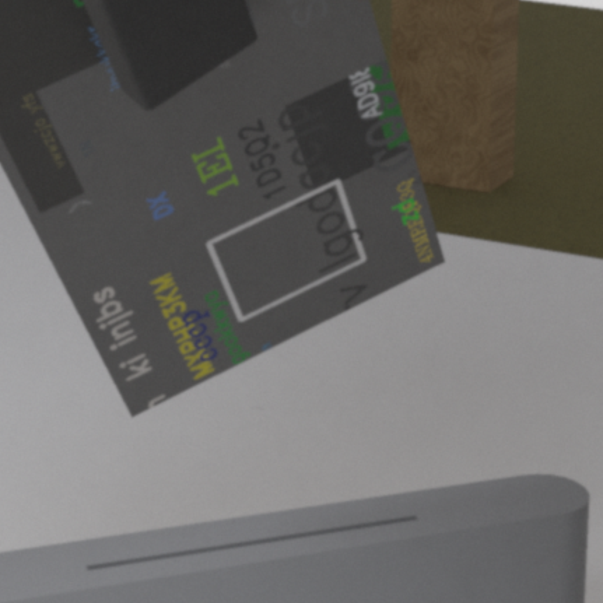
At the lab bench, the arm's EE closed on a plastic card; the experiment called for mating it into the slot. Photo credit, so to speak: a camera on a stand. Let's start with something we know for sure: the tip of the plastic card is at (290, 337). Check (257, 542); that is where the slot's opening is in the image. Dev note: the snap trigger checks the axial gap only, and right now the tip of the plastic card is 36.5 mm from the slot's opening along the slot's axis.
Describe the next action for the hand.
Swing the plastic card's top 14 degrees to the right and 30 degrees further from the camera, pivoting on its tip. Twist it 3 degrees clockwise, as seen from its top. Shift the plastic card 5.5 mm to the left and 2.4 mm further from the camera. Then guide it straight in.
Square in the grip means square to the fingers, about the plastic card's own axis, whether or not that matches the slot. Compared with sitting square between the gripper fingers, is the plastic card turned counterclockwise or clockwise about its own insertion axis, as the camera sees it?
Clockwise
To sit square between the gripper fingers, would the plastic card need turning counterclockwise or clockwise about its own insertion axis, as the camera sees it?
Counterclockwise
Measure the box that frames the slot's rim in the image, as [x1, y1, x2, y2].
[90, 516, 414, 569]
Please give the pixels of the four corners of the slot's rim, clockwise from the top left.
(90, 565), (411, 516), (414, 520), (92, 569)
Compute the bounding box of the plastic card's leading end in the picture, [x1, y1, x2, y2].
[138, 263, 437, 414]
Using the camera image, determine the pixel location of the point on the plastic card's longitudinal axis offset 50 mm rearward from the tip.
(202, 114)
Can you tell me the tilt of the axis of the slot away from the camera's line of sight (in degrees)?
64 degrees
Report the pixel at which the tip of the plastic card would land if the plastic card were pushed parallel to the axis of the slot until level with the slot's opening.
(292, 547)
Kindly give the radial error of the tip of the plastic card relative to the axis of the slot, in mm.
6.0 mm
